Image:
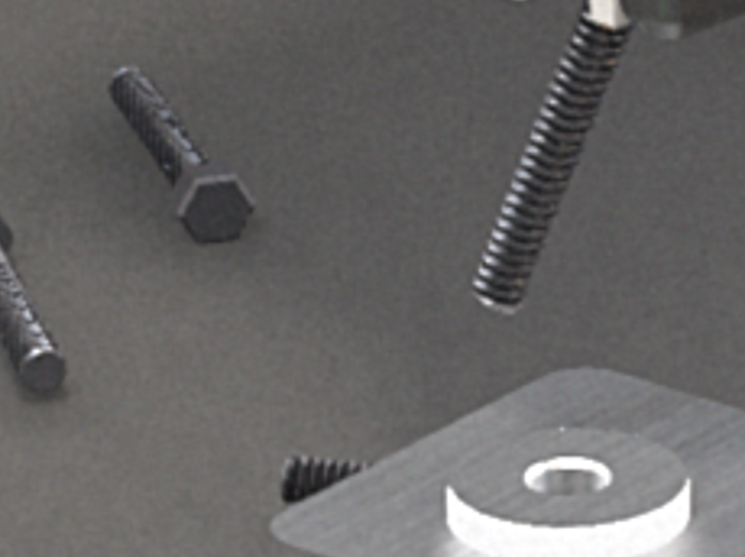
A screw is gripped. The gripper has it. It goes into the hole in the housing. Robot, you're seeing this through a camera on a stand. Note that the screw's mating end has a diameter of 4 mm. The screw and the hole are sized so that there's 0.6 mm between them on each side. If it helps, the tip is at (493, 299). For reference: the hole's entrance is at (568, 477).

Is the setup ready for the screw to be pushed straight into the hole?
No. Tilt the screw's back end 21 deg left, pivoting on its tip. Shift the screw 4.9 mm right and 3.4 mm closer to the camera. Then push it straight in.
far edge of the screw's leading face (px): (494, 287)
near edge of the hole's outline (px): (568, 493)
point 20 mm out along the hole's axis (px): (564, 209)
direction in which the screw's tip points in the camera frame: [-0.37, 0.88, 0.31]
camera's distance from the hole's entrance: 41.1 cm
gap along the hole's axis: 12.1 mm
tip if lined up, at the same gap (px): (565, 316)
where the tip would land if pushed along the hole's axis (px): (496, 458)
